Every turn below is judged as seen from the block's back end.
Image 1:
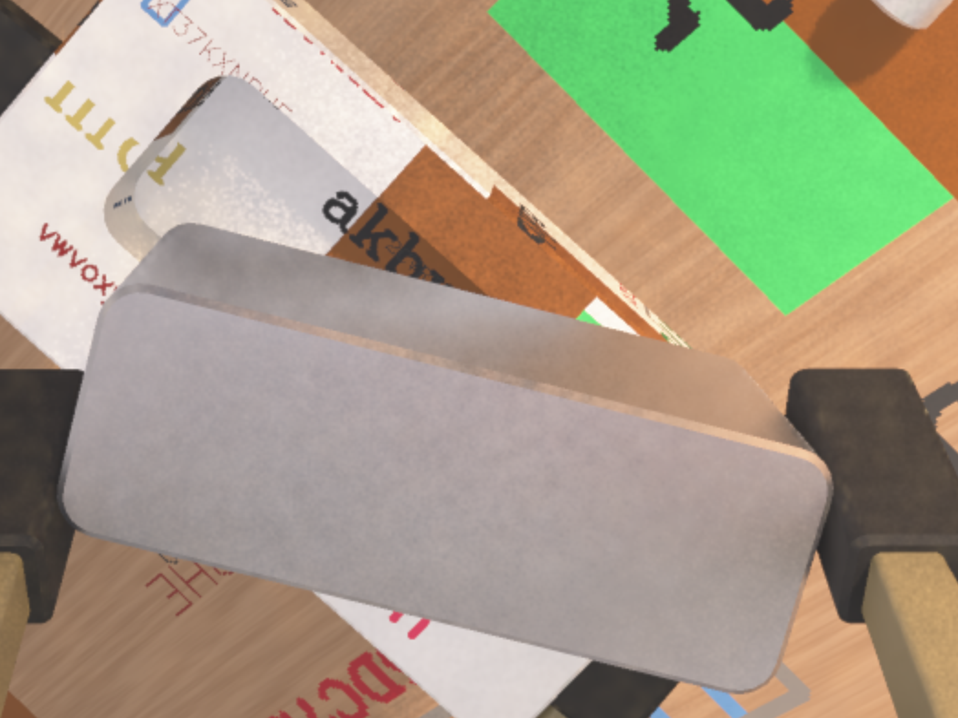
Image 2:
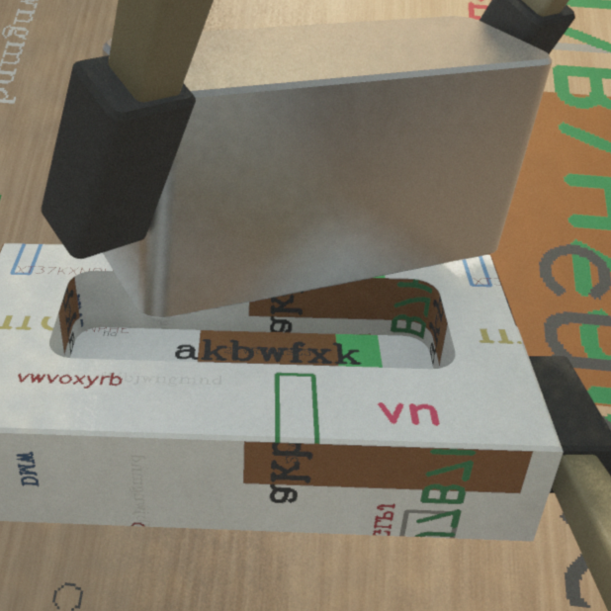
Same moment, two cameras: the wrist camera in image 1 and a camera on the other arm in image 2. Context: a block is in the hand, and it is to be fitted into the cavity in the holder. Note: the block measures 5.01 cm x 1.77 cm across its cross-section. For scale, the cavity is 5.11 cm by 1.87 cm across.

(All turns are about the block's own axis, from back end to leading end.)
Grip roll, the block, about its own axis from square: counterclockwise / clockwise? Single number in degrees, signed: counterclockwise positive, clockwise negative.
-15
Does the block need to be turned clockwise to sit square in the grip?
no
